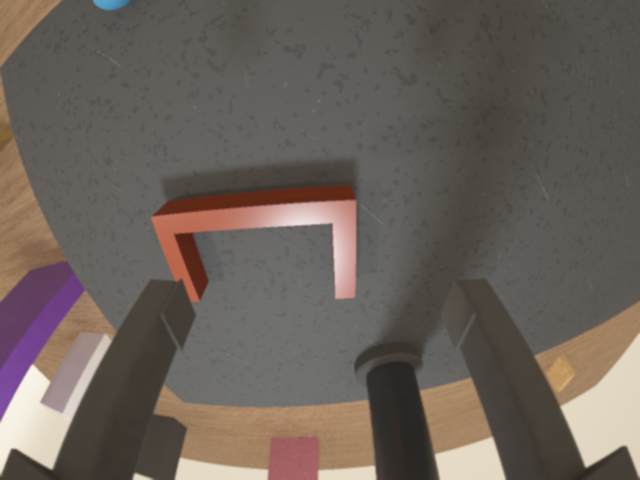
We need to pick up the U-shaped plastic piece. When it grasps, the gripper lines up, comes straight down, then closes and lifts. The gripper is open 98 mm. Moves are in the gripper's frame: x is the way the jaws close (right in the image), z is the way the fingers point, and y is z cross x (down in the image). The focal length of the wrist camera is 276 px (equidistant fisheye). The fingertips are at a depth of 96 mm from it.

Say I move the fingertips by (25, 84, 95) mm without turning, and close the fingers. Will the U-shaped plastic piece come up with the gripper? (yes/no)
no

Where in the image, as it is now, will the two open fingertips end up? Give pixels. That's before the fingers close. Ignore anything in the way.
(288, 294) and (406, 292)

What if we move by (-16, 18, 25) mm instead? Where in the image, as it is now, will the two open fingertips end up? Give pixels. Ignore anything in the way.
(188, 287) and (387, 289)

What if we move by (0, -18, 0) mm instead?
(176, 258) and (460, 258)

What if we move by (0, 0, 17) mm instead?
(203, 270) and (432, 270)

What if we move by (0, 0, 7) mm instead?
(195, 286) and (440, 285)

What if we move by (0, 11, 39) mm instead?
(222, 260) and (413, 260)

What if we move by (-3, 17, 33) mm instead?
(216, 277) and (409, 277)

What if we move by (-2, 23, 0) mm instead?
(201, 335) and (427, 335)

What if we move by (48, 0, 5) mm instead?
(315, 291) and (528, 281)
